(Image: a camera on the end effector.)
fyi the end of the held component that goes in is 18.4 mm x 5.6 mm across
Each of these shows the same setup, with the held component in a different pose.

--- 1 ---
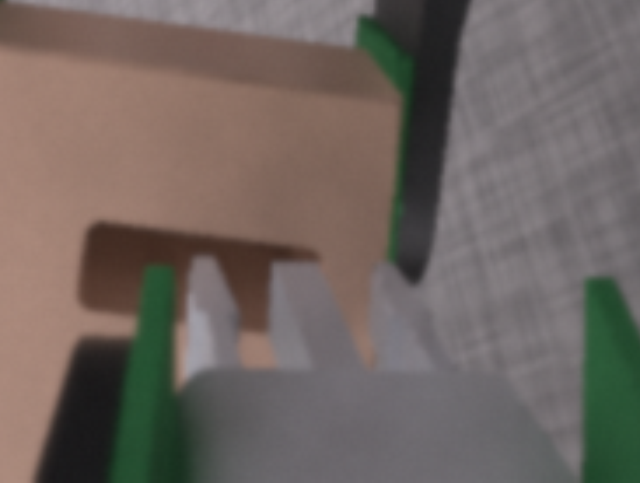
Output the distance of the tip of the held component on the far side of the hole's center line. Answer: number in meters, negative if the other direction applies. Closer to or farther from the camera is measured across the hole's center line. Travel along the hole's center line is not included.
+0.0020
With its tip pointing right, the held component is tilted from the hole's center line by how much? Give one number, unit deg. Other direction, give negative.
-4.8
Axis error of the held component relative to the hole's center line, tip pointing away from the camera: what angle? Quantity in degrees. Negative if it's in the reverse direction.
-3.3
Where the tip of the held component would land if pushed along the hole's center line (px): (290, 290)

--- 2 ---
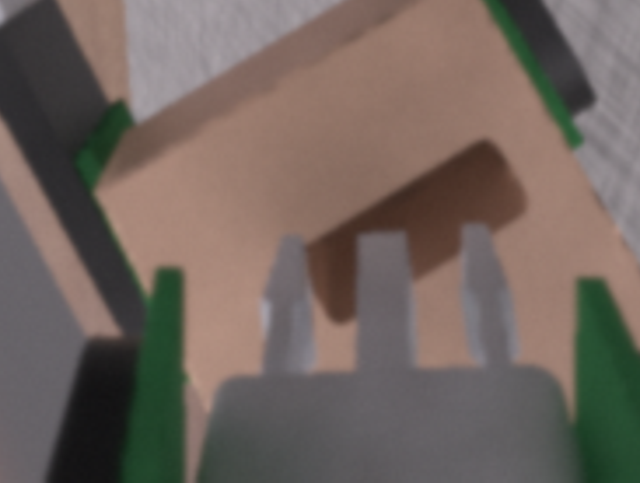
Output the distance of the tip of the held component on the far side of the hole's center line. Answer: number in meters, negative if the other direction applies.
+0.0003
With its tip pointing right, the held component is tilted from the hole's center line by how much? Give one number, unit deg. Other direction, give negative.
+8.0
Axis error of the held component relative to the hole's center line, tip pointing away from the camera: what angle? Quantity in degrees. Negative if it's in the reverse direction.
-9.1
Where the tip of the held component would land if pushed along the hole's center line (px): (382, 244)

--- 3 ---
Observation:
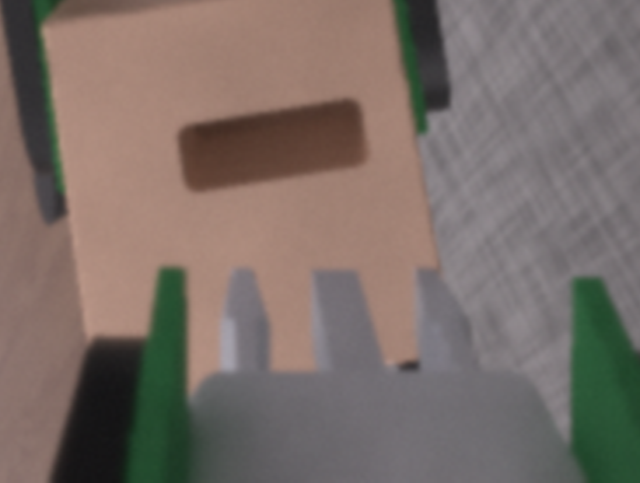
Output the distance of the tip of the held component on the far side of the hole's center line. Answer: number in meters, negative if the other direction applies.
+0.0043
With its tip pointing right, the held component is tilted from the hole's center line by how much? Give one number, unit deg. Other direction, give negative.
-2.4
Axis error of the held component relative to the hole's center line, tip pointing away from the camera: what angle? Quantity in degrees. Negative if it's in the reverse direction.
+0.1
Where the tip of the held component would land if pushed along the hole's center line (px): (316, 185)

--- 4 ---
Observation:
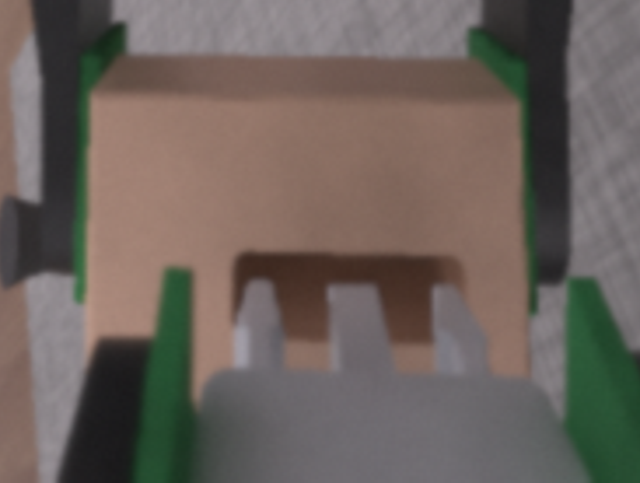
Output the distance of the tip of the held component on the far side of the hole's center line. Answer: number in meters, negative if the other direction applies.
0.0000
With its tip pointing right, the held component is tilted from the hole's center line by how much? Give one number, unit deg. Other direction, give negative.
0.0
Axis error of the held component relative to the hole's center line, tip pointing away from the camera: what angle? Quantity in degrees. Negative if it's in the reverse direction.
0.0
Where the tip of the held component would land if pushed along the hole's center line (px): (348, 297)

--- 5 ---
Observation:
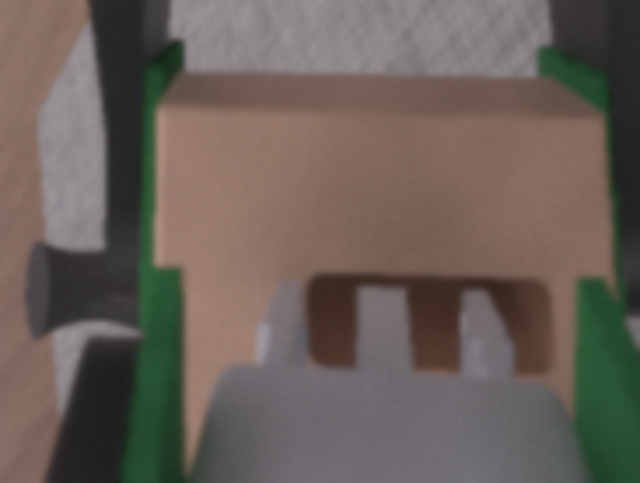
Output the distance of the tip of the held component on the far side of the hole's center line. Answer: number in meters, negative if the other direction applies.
-0.0012
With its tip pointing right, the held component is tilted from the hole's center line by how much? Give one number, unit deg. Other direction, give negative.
+4.1
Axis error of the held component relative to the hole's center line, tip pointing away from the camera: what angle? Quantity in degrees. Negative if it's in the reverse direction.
-1.1
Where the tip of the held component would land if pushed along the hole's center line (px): (381, 318)

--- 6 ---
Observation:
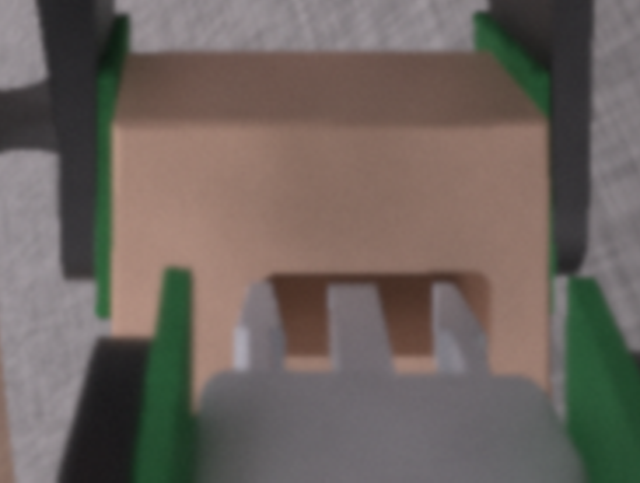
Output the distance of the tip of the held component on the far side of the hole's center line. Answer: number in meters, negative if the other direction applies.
-0.0029
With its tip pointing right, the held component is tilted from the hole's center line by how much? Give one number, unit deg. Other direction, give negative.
+1.7
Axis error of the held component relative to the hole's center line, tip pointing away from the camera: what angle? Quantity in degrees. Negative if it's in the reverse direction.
+8.4
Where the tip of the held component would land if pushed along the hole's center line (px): (344, 287)

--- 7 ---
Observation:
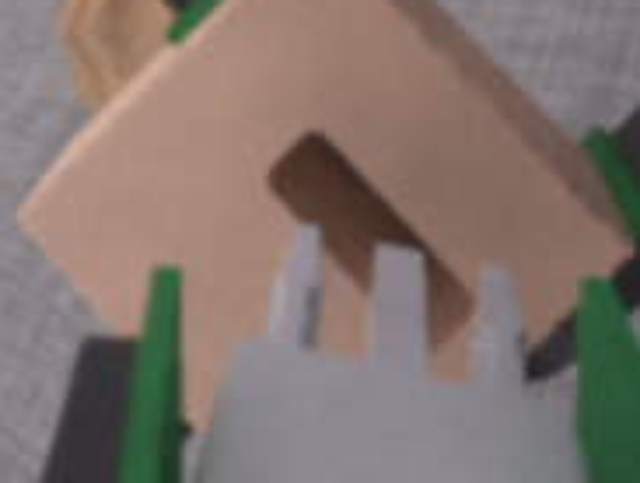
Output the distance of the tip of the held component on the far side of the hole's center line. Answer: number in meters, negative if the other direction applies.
+0.0004
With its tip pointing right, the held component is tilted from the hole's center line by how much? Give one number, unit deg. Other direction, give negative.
+0.9
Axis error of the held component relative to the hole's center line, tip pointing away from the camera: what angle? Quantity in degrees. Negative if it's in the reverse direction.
-2.7
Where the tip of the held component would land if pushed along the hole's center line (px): (395, 248)

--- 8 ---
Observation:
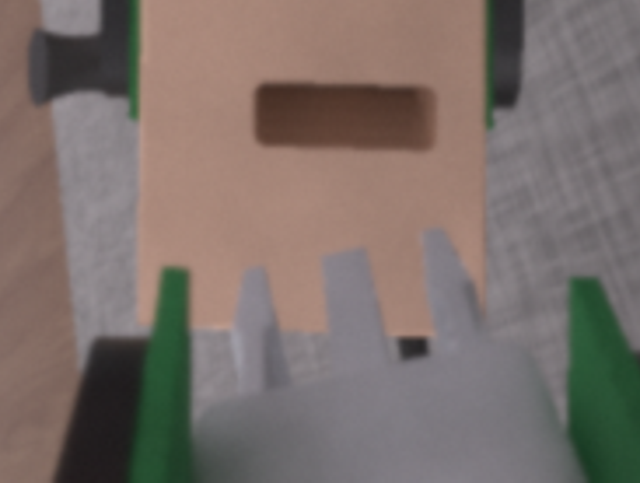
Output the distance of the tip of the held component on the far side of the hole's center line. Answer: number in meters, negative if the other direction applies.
+0.0019
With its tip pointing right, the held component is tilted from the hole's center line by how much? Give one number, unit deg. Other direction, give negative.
-0.3
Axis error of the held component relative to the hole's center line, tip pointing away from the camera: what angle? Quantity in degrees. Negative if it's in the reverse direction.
-0.1
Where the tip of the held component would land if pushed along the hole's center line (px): (330, 137)
